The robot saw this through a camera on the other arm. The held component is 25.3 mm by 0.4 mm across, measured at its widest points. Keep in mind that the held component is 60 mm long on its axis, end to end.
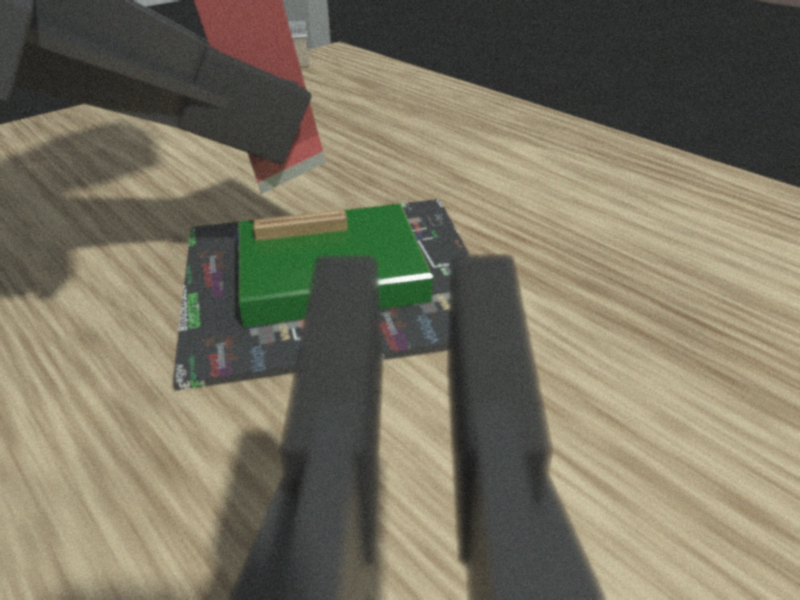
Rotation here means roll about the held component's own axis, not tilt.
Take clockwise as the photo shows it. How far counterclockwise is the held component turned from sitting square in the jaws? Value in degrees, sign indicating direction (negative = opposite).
+14
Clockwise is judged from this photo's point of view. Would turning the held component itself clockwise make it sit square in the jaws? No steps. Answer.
yes
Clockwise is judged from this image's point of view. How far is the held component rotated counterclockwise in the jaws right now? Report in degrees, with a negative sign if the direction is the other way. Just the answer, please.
+14
